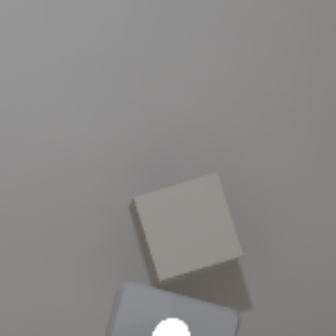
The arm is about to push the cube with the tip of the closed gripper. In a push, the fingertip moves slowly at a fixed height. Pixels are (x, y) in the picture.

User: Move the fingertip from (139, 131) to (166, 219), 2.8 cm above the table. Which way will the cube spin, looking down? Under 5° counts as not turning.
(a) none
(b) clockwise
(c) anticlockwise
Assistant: c

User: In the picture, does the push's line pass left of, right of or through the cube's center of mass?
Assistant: Left of it

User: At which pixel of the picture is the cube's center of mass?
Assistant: (184, 231)
